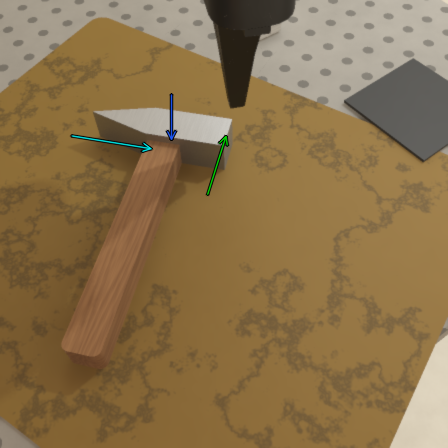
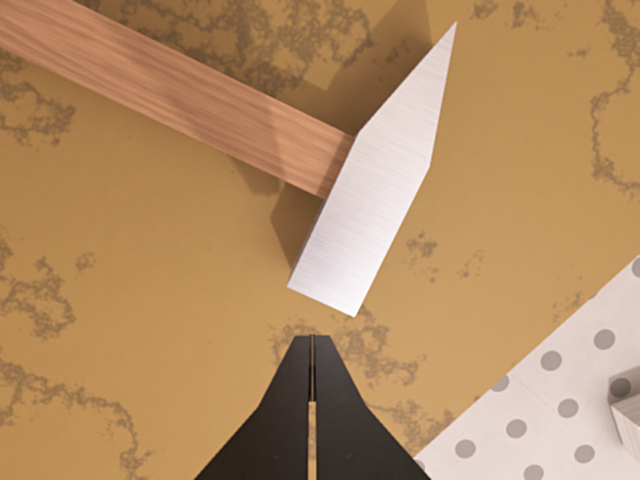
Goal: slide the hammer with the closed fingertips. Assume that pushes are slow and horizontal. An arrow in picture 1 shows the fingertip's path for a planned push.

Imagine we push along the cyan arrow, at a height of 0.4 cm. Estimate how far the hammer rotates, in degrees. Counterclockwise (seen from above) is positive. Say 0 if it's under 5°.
-18
